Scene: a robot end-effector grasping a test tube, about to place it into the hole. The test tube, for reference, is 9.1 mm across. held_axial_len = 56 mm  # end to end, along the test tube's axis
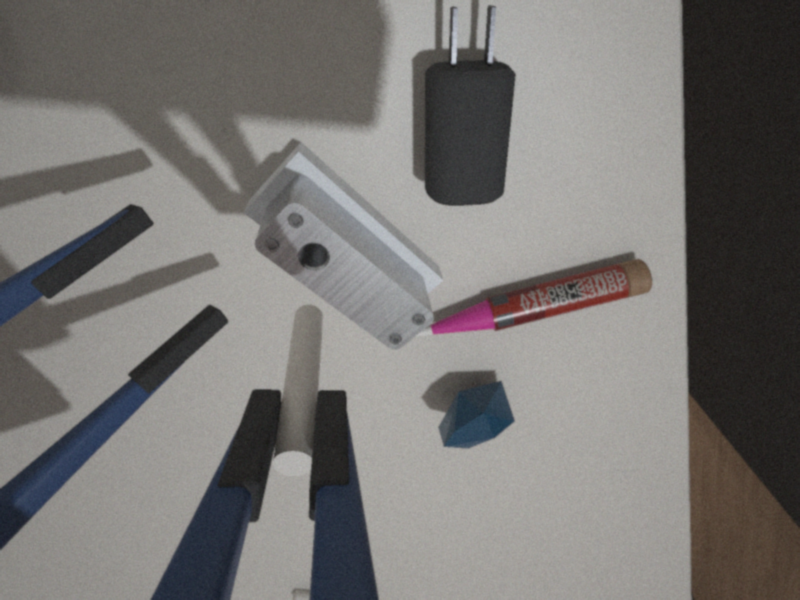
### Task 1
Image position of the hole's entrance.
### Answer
[313, 256]
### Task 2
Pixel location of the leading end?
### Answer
[309, 314]
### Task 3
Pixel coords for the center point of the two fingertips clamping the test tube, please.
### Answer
[299, 404]
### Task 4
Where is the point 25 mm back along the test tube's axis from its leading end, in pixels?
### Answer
[303, 369]
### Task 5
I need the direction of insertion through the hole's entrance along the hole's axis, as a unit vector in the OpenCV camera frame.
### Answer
[-0.09, -0.55, 0.83]
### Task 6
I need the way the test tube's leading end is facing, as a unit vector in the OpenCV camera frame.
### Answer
[-0.08, -0.58, 0.81]
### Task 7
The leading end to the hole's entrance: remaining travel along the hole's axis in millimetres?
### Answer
28.4 mm
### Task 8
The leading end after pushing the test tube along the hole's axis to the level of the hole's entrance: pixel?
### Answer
[313, 270]
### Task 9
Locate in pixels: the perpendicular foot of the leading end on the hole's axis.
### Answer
[309, 300]
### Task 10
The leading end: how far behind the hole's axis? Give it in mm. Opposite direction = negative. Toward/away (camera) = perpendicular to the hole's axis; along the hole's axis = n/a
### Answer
5.5
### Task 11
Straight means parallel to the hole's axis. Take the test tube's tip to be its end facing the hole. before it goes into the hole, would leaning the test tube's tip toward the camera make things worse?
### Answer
yes
